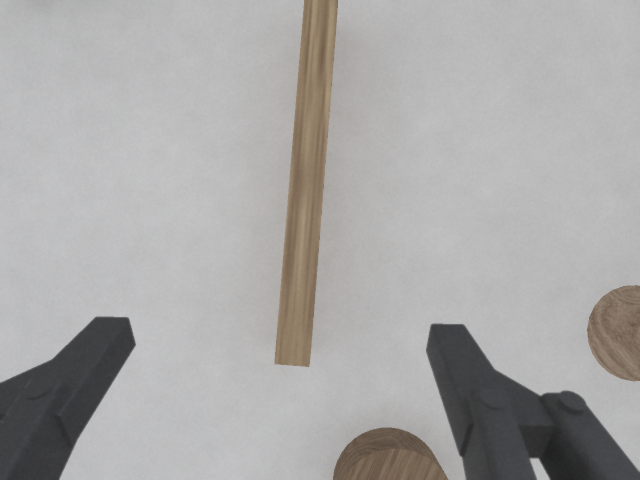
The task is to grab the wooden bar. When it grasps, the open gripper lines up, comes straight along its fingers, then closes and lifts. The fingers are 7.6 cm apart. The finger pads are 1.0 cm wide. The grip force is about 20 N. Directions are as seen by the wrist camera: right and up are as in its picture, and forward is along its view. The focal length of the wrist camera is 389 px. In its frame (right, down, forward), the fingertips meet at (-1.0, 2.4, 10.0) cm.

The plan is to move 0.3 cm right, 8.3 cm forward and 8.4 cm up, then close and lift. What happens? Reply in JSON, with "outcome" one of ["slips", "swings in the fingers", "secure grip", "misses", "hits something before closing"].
{"outcome": "misses"}

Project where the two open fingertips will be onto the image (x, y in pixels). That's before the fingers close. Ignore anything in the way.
(223, 112) and (384, 115)

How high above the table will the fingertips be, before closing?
4.1 cm

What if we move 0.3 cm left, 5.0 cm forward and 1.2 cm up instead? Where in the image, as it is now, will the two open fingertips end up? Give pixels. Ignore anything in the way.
(186, 269) and (384, 273)

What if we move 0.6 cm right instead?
(156, 331) and (451, 338)

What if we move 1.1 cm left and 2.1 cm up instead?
(90, 251) and (385, 257)

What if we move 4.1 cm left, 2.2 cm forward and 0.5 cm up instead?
(37, 299) and (279, 304)

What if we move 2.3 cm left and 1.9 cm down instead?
(41, 406) and (337, 413)

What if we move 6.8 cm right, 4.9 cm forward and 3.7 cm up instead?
(371, 204) and (570, 208)

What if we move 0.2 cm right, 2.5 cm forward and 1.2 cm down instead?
(174, 351) and (411, 356)

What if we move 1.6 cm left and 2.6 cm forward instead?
(123, 312) and (356, 317)
